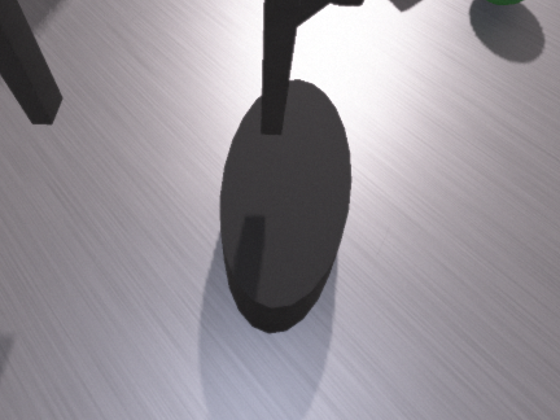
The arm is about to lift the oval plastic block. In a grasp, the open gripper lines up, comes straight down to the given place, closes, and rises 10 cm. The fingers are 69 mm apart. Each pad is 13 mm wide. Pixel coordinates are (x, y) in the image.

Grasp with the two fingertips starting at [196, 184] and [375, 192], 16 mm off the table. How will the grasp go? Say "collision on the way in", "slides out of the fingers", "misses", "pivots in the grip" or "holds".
holds
